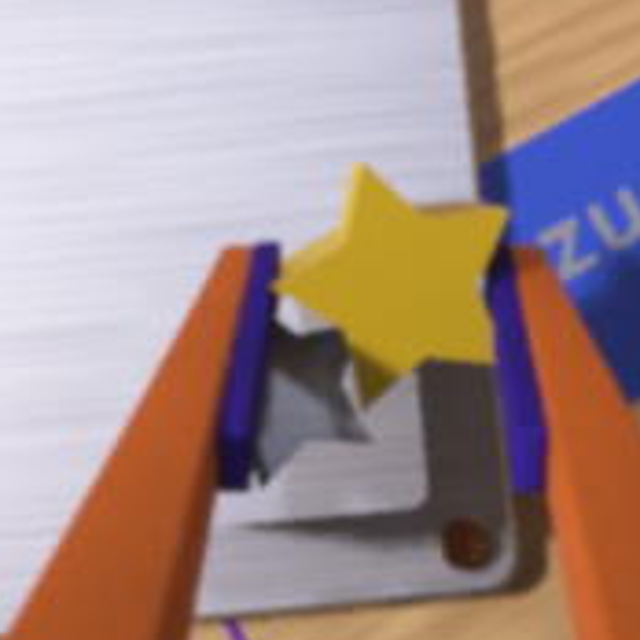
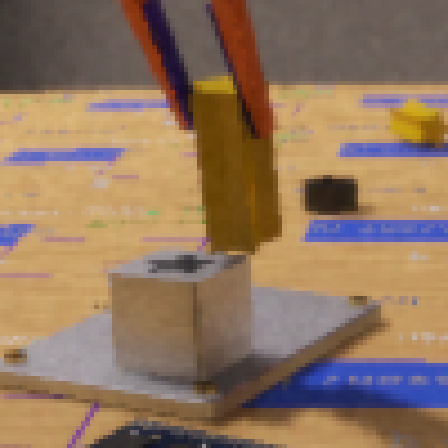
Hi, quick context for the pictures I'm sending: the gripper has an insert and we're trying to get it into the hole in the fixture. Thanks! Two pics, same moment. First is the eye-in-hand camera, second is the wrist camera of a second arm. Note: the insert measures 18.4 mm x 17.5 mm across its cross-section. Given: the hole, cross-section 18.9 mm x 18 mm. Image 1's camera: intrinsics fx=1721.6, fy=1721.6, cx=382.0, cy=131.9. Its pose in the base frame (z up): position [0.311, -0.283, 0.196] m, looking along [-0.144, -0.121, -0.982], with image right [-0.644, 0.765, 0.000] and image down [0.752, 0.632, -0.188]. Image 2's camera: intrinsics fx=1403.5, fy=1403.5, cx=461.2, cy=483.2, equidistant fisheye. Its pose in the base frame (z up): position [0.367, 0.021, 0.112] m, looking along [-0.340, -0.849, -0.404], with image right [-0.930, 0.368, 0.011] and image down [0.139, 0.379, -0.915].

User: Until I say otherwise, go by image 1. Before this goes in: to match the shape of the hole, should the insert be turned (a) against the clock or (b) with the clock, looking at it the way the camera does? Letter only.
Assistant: a

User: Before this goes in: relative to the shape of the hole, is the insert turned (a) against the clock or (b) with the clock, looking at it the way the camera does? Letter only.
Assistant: b

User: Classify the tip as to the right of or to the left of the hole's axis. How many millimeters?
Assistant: 9.5 mm right

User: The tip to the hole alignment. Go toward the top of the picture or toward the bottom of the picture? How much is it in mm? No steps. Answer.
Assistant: 12.1 mm down

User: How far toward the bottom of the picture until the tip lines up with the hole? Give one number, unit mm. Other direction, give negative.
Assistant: 12.1

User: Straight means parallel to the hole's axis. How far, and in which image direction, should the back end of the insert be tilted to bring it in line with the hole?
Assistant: 2° to the left

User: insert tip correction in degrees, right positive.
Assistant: 2

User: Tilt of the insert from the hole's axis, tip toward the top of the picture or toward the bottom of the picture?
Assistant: Up

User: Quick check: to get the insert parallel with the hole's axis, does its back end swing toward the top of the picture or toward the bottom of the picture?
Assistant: Up
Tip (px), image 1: [383, 259]
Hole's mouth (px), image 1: [284, 388]
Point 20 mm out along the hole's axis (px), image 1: [271, 379]
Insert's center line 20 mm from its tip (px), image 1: [392, 271]
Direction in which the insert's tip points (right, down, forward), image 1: [-0.04, 0.02, 1.00]
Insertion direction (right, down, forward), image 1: [0.00, 0.19, 0.98]
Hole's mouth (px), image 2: [179, 264]
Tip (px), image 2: [242, 241]
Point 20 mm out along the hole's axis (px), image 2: [175, 180]
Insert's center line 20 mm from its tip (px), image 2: [233, 162]
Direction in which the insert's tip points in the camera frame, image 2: [0.04, 0.84, 0.55]
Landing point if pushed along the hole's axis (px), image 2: [243, 257]
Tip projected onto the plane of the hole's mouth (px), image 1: [383, 263]

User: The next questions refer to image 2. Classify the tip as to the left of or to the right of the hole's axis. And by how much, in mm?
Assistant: 15.0 mm right
